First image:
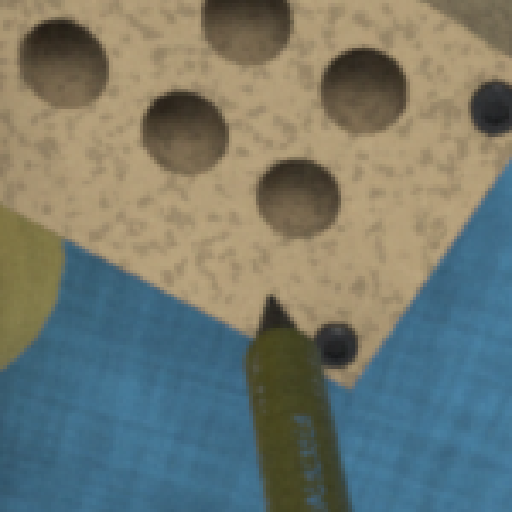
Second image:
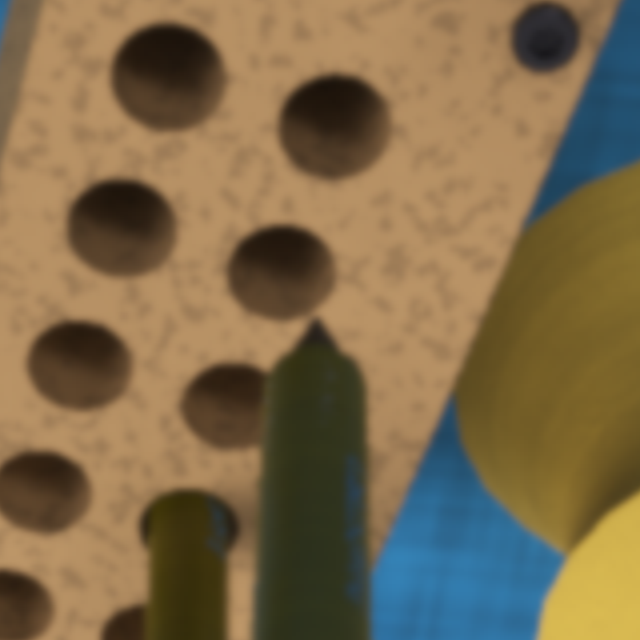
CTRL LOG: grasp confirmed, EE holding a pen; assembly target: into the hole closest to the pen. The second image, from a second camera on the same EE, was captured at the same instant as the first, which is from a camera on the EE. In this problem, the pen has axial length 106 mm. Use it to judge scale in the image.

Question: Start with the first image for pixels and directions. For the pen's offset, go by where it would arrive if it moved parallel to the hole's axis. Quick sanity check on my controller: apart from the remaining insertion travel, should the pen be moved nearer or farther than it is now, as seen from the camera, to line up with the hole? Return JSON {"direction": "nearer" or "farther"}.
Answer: {"direction": "farther"}
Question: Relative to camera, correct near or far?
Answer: Far
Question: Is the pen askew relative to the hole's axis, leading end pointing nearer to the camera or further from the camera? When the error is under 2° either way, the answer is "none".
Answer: none
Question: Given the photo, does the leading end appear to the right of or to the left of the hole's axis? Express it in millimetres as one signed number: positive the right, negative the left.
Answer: -2.3
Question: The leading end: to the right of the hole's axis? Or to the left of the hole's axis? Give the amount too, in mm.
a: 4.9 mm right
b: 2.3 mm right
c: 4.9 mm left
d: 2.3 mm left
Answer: d
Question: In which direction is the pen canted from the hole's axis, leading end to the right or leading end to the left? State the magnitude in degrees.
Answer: Left, 8°
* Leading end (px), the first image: (270, 296)
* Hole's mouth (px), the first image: (298, 199)
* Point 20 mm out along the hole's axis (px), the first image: (292, 282)
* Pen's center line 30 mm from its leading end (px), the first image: (298, 450)
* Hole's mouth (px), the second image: (334, 127)
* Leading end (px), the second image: (317, 321)
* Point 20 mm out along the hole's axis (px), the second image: (342, 241)
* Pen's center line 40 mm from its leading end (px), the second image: (312, 558)
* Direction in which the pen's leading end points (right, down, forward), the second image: [0.01, -0.61, 0.79]
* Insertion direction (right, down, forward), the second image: [-0.03, -0.71, 0.70]
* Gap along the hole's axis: 28.4 mm
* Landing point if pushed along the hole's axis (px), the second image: (307, 154)
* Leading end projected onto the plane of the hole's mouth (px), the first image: (281, 176)
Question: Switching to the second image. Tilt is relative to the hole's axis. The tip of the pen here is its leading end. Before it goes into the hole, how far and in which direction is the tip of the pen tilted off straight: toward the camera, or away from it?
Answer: 8° away from the camera
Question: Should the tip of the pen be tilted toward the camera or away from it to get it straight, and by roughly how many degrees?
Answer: Toward the camera, 8°
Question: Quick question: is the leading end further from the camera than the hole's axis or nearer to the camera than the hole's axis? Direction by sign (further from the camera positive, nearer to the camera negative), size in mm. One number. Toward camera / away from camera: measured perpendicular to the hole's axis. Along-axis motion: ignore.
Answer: 2.5
